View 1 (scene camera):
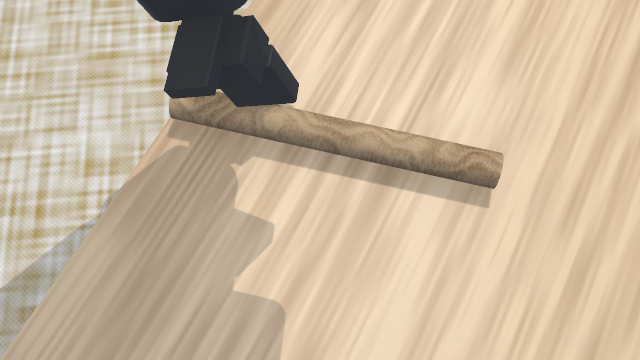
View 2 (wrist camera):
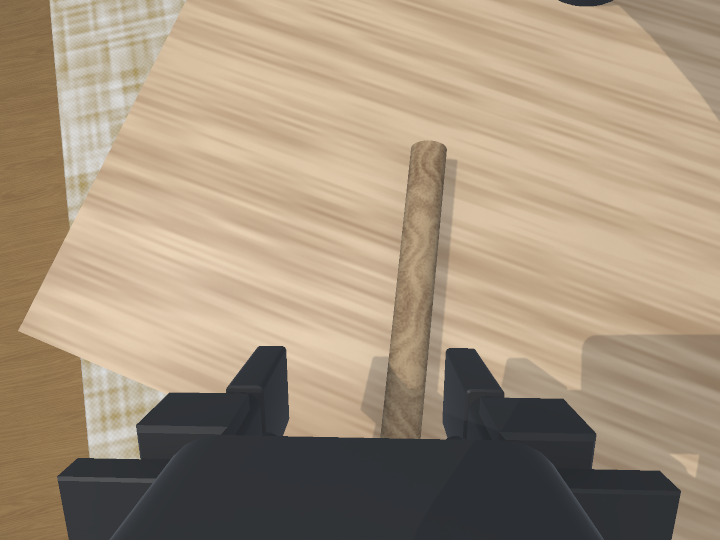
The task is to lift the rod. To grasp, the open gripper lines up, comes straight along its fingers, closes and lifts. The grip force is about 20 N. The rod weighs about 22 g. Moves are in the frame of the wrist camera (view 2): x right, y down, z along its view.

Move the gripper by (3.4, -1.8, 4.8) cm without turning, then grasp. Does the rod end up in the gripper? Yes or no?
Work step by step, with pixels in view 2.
Open fingertips: (384, 310) and (495, 311)
Their height above the table: 1.0 cm
Way in: clear.
The fingers overlap it by 1.2 cm from their tips.
Width at the pads: 1.6 cm
Once gripped, the pads press on it head-on.
Weight: about 22 g
Center of mass: (412, 310)
The pads can hold that.
Answer: Yes
